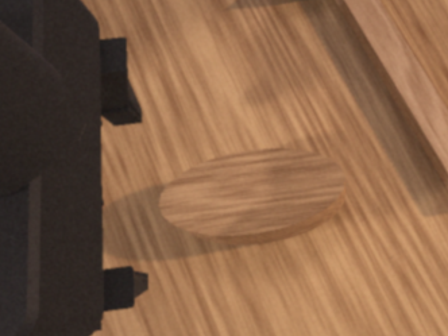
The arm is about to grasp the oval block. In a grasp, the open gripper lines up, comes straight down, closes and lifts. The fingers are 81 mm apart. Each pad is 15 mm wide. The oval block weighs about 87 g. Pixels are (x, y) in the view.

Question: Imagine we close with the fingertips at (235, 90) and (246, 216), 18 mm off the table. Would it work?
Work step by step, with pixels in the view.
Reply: Way in: a finger hits the oval block at (226, 212).
Answer: No
